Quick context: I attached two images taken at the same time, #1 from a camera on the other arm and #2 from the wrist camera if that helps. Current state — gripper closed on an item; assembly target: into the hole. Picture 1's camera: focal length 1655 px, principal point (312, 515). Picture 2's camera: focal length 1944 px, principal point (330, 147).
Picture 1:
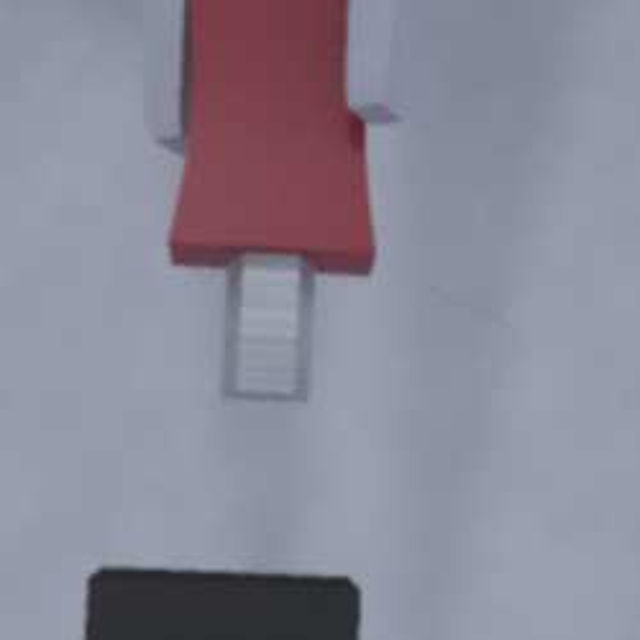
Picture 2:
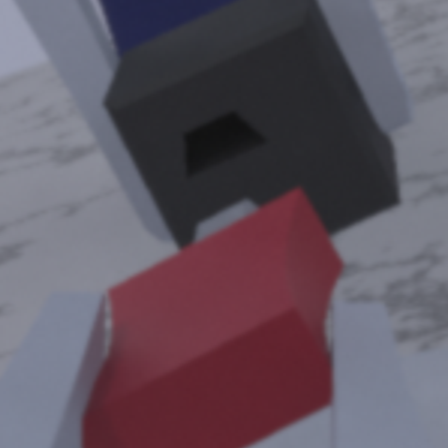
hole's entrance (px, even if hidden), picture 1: (259, 580)
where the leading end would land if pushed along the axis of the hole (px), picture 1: (255, 584)
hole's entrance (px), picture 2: (218, 140)
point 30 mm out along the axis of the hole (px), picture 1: (276, 240)
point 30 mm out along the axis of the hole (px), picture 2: (198, 242)
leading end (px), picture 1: (264, 396)
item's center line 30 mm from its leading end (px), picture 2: (214, 358)
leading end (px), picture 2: (232, 228)
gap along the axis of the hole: 16.8 mm
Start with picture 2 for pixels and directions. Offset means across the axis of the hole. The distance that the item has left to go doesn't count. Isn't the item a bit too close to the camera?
No
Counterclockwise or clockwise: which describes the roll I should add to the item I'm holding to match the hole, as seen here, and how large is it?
Clockwise, 4°.
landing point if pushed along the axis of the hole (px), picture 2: (240, 172)
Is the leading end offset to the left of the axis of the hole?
no
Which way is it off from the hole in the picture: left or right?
Right
